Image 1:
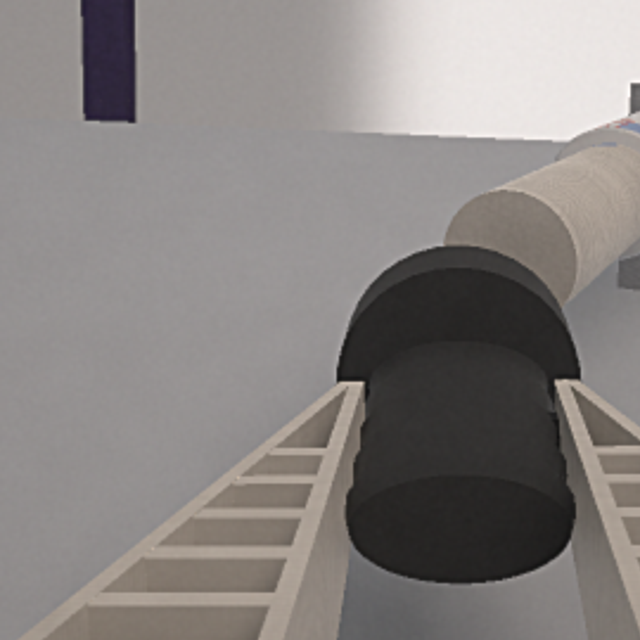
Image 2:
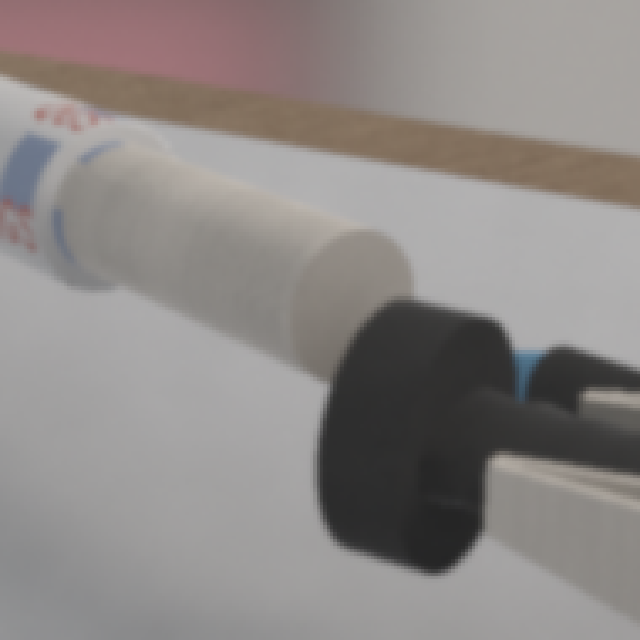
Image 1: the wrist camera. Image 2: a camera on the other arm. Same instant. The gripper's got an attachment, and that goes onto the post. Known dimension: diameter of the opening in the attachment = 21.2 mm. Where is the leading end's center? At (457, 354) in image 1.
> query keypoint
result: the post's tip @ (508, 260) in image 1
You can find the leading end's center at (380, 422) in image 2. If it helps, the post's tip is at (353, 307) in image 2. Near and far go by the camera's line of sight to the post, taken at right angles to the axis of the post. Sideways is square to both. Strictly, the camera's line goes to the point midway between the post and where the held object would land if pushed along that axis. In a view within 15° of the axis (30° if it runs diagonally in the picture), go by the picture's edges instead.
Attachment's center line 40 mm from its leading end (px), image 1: (459, 491)
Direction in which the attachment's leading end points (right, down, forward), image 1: [0.03, -0.19, 0.98]
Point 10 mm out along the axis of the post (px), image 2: (400, 326)
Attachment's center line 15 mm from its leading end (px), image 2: (484, 450)
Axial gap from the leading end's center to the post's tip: 10.9 mm
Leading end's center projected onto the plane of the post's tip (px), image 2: (330, 397)
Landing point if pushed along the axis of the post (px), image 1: (484, 332)
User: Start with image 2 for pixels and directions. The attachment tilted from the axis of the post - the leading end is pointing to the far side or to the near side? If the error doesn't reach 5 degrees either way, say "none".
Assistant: Near side
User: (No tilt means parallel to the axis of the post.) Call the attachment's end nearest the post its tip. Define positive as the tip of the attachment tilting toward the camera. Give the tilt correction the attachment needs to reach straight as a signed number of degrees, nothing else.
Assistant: -20.2
